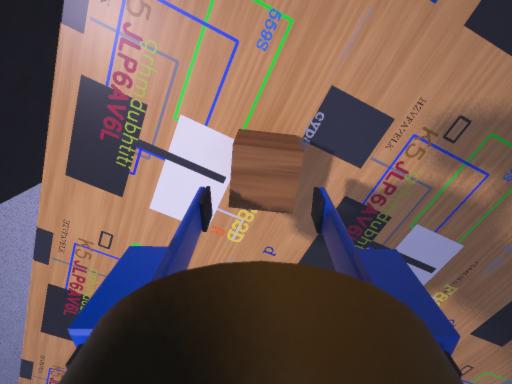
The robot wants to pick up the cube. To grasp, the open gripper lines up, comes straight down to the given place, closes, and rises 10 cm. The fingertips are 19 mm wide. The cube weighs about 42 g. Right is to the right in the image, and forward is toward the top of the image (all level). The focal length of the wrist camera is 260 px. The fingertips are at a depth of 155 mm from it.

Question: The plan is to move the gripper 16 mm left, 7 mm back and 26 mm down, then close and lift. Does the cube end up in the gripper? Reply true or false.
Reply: false

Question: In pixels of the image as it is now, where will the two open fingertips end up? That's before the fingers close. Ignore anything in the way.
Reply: (196, 191) and (281, 192)

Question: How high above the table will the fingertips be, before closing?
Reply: 22 mm

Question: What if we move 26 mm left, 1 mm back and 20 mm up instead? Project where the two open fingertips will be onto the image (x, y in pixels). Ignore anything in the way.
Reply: (156, 219) and (268, 220)

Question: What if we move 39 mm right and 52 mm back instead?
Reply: (273, 268) and (362, 269)

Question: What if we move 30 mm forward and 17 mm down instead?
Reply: (212, 143) and (312, 143)

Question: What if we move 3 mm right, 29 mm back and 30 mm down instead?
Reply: (225, 215) and (305, 216)

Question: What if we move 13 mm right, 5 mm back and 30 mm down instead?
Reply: (238, 188) and (322, 188)

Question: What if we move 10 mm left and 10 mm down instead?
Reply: (198, 193) and (293, 194)

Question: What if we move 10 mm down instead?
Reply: (214, 193) and (309, 194)

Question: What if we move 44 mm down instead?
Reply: (221, 173) and (301, 173)
